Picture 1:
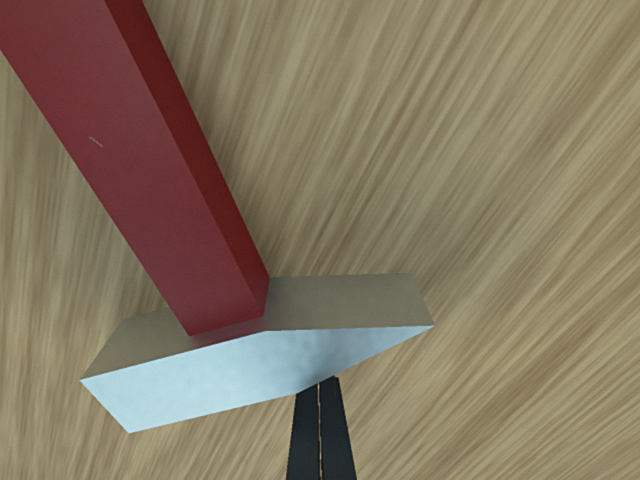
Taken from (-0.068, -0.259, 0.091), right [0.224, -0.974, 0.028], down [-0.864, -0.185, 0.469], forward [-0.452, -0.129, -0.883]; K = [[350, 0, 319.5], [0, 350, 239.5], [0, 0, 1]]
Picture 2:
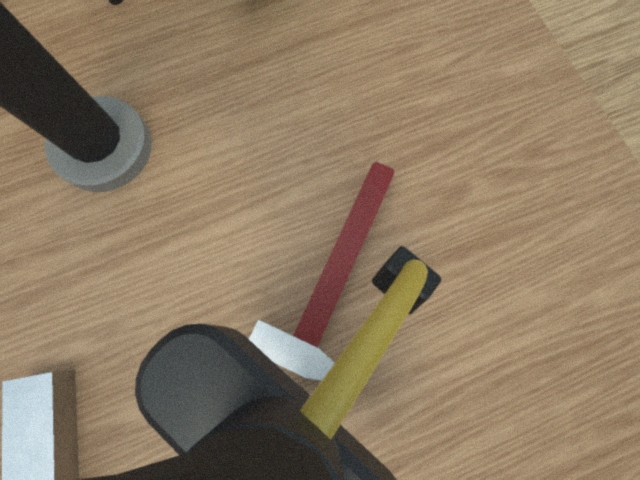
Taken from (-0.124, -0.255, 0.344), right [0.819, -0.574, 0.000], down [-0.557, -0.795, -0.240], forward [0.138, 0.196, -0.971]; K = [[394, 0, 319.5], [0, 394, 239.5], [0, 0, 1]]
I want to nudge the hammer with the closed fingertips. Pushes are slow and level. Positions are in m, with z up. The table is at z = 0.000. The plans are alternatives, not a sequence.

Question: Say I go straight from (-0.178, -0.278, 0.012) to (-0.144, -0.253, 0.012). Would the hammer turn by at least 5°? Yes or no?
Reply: No

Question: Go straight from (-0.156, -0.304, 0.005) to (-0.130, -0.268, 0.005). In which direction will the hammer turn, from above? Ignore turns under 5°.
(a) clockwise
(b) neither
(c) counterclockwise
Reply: c

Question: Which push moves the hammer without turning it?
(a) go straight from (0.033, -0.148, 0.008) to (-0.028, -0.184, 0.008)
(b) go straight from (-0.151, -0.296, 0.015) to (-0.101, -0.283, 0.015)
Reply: (a)

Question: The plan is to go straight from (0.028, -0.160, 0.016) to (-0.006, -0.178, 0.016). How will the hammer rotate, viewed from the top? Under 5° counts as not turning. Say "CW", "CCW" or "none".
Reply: none

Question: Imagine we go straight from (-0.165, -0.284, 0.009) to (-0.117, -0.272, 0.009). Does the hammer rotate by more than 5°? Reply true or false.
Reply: true

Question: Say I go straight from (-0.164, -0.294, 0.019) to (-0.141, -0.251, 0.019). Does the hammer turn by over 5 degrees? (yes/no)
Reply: no

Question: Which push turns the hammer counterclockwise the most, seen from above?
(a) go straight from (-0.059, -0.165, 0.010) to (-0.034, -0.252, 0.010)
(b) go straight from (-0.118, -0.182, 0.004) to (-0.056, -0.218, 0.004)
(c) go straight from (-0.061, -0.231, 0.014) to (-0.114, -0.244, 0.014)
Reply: (c)
